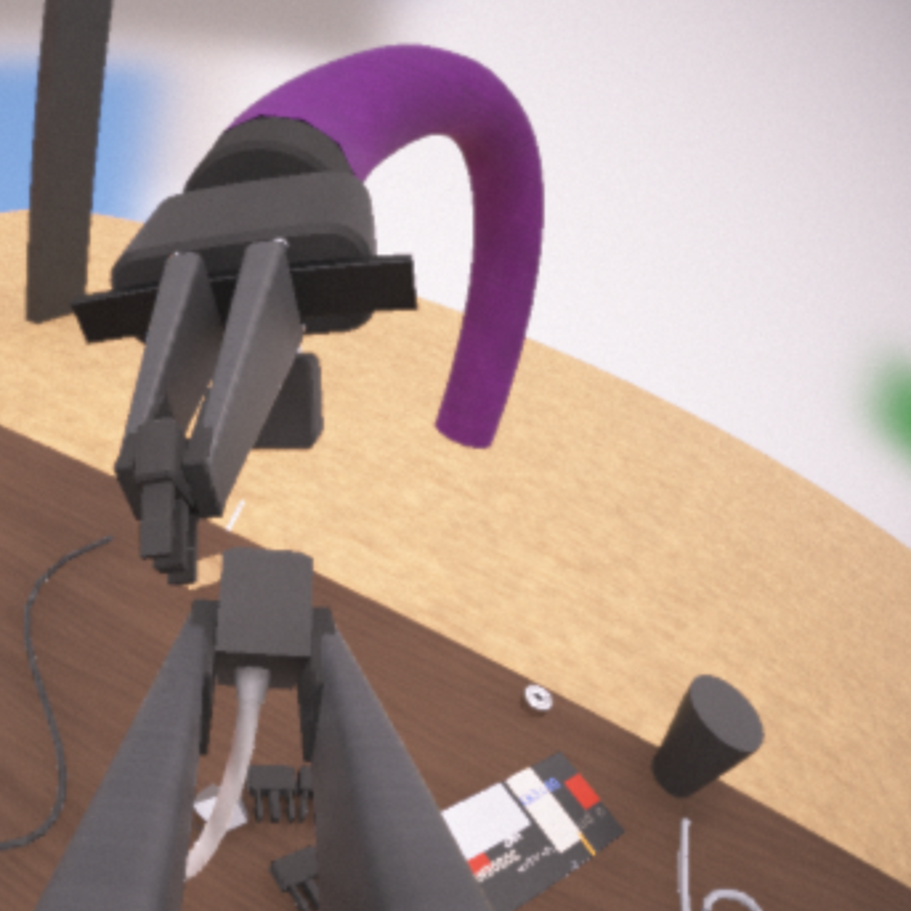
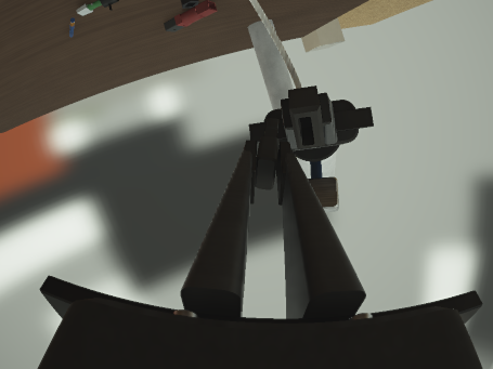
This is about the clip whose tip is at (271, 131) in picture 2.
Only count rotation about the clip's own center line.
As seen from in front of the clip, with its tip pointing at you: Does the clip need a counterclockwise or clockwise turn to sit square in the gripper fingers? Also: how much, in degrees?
0°
